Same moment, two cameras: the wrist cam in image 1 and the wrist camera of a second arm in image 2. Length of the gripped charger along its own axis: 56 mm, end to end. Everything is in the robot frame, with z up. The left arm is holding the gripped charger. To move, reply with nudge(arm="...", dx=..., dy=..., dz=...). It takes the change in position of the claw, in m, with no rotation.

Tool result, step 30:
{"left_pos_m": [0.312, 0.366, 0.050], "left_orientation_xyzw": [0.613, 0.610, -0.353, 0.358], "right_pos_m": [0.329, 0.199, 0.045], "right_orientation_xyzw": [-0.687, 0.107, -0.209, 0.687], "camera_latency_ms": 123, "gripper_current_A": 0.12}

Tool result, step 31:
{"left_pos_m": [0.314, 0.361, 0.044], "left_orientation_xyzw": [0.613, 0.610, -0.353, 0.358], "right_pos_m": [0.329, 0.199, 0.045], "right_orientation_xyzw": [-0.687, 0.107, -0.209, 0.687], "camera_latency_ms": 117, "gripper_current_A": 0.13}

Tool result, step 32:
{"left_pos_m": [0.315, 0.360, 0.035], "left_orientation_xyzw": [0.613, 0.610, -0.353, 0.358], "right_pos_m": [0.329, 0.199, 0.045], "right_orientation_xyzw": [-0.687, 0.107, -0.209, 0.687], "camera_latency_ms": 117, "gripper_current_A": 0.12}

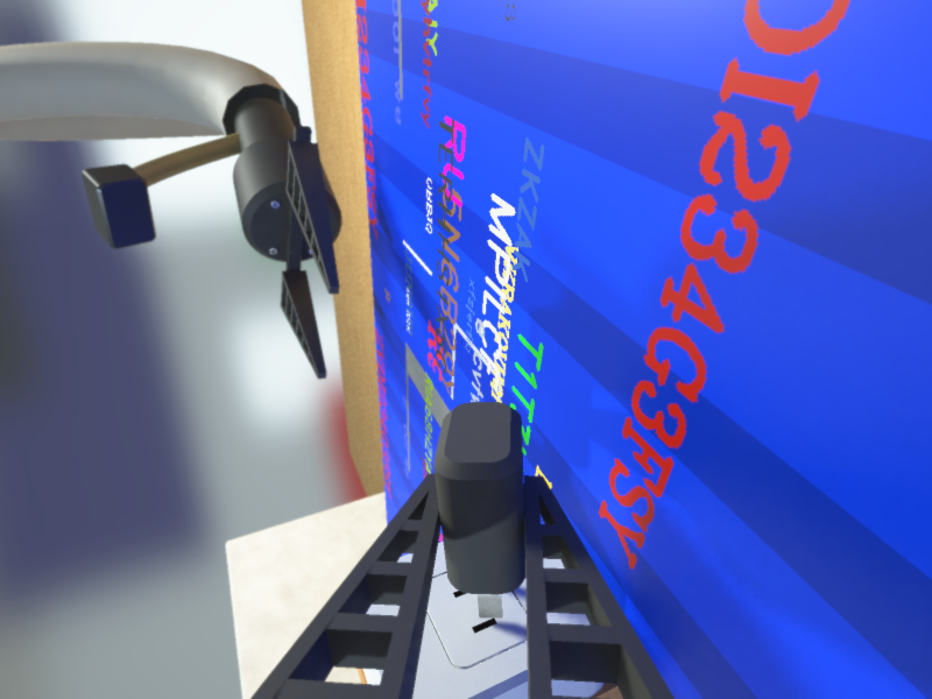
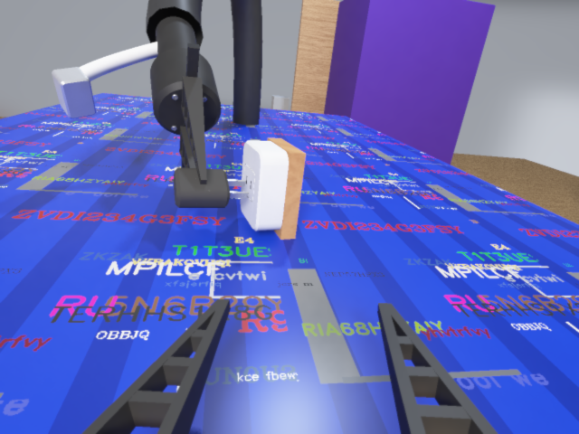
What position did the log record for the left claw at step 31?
[0.314, 0.361, 0.044]
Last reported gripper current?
0.12 A
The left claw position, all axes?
[0.315, 0.360, 0.035]
